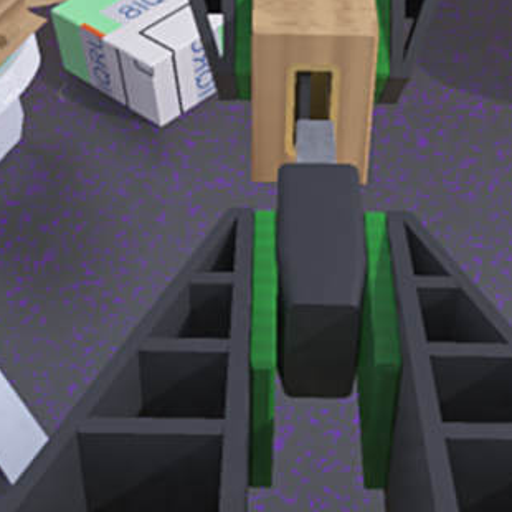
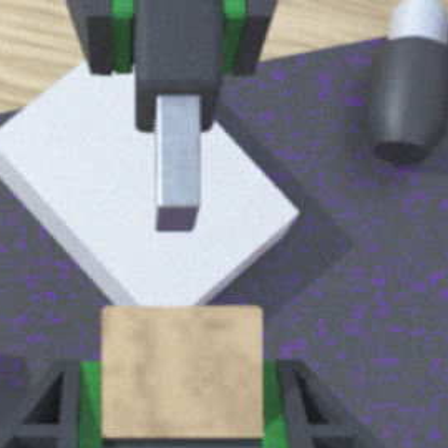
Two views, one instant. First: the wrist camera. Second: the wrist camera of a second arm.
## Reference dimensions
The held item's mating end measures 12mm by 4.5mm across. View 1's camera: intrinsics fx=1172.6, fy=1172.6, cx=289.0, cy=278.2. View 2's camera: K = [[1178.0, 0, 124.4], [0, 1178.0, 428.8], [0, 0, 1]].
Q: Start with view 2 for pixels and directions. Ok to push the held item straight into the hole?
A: Yes. It's lined up and straight, so push it straight in.
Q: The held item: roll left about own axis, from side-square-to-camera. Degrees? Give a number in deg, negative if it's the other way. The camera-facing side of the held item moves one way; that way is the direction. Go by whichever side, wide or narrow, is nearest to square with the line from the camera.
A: -3
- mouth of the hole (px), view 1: (311, 112)
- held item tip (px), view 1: (313, 160)
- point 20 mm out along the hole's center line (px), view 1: (315, 203)
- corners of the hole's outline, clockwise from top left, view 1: (294, 70), (332, 70), (328, 151), (292, 151)
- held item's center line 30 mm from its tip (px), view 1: (319, 324)
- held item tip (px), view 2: (176, 220)
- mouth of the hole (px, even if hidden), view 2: (176, 322)
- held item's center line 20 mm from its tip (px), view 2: (176, 40)
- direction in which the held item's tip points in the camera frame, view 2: [0.00, 1.00, -0.05]
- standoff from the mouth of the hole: 11 mm
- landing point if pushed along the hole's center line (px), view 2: (176, 322)
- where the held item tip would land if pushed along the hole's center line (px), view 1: (311, 112)
